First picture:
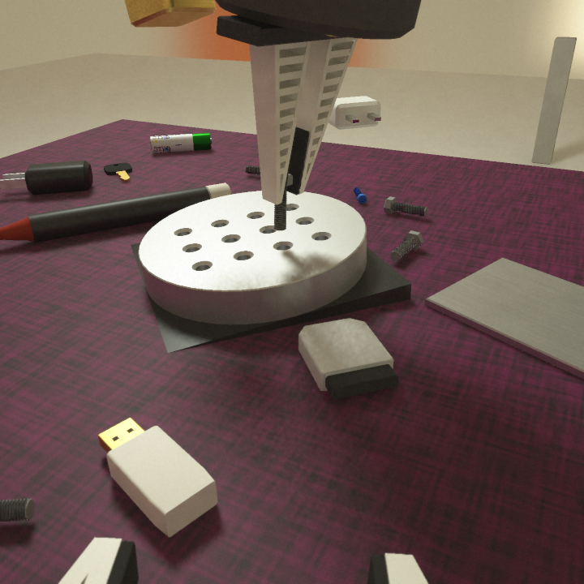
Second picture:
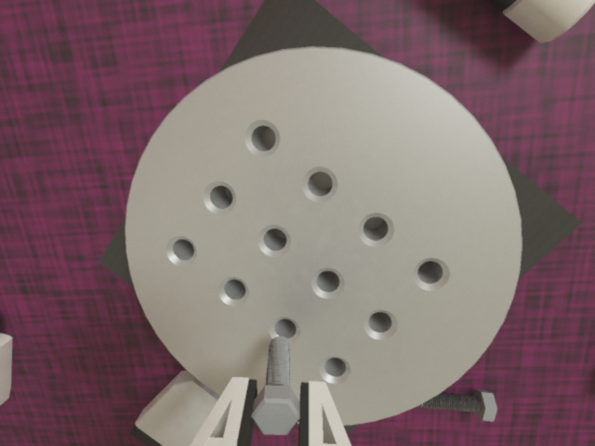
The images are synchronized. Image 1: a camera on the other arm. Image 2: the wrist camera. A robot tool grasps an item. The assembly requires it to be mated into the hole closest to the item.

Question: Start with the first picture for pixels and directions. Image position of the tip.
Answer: (280, 228)

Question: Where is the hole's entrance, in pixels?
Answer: (283, 245)

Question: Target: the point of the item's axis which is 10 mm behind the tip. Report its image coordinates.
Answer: (280, 208)

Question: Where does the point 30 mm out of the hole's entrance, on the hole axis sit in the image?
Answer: (277, 185)

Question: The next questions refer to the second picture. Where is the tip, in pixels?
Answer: (279, 344)

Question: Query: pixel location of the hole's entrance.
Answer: (284, 331)

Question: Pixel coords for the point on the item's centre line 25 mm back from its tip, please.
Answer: (276, 416)

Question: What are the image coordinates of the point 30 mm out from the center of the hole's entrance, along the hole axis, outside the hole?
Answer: (262, 403)

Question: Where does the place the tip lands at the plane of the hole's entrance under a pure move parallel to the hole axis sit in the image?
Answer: (284, 328)

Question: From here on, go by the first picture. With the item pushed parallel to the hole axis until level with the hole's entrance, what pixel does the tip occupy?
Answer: (281, 245)

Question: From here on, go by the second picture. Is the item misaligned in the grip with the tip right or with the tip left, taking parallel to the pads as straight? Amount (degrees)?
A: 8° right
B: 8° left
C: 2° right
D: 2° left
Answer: D

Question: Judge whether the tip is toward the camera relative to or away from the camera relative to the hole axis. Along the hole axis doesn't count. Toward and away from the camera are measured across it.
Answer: toward

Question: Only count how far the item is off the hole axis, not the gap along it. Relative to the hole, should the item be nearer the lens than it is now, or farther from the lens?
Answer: Farther

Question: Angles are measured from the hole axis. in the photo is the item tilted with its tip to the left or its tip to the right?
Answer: left

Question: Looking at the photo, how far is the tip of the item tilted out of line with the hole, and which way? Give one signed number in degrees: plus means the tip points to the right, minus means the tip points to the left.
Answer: -9°
